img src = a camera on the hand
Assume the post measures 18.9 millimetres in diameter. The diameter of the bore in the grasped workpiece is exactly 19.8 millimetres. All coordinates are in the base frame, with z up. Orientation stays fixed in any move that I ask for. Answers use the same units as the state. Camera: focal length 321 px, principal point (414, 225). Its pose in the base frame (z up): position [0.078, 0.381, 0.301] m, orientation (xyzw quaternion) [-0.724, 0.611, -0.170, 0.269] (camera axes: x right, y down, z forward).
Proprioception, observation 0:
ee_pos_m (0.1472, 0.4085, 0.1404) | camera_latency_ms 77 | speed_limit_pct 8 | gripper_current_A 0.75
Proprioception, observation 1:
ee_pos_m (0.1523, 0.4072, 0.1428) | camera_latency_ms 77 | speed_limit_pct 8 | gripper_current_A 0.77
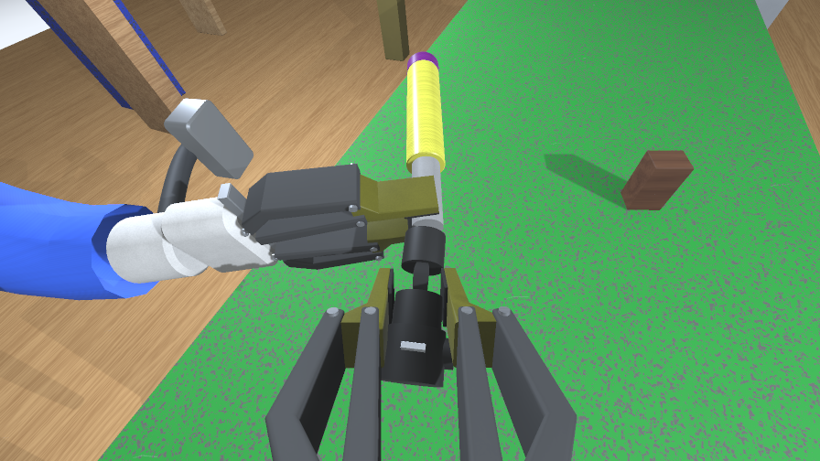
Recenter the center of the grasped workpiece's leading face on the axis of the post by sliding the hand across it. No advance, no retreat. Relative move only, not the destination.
(0.0005, -0.0012, -0.0022)
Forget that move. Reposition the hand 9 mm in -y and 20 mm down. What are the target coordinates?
(0.1523, 0.3982, 0.1228)
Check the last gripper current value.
0.77 A
